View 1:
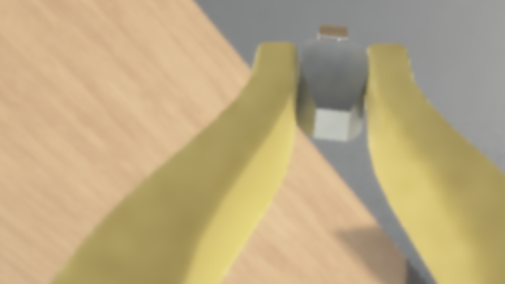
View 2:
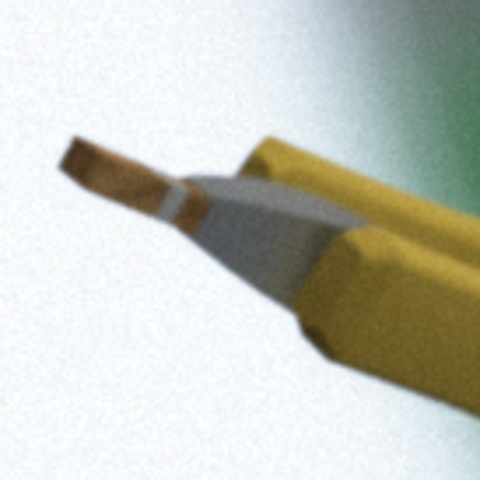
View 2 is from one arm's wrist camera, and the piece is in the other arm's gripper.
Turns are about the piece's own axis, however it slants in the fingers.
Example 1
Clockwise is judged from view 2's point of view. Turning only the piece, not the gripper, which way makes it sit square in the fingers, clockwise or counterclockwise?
Clockwise
